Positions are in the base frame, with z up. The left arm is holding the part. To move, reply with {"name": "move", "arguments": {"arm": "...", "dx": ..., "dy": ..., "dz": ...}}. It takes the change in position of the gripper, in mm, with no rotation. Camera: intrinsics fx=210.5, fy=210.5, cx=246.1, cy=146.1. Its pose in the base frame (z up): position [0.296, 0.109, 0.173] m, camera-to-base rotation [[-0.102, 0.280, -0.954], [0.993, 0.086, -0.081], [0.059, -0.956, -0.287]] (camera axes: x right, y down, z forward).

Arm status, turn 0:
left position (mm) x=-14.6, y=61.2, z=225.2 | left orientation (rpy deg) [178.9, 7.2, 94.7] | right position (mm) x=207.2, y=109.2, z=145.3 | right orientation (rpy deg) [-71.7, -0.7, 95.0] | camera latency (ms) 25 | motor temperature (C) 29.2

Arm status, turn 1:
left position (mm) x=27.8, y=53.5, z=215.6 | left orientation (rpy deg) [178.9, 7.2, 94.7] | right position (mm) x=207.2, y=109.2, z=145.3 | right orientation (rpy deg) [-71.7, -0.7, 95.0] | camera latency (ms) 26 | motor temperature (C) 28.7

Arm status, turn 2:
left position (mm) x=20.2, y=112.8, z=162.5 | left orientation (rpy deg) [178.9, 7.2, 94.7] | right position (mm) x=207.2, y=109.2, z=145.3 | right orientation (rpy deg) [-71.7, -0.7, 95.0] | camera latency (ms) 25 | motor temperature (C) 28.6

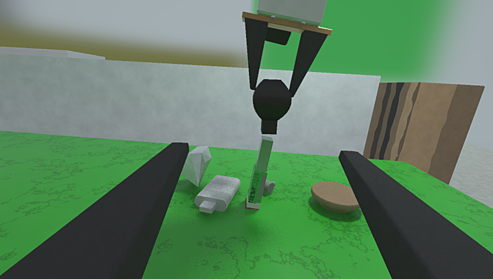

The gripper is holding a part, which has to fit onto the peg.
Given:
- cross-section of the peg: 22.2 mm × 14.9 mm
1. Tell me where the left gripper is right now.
x=20.2, y=112.8, z=162.5
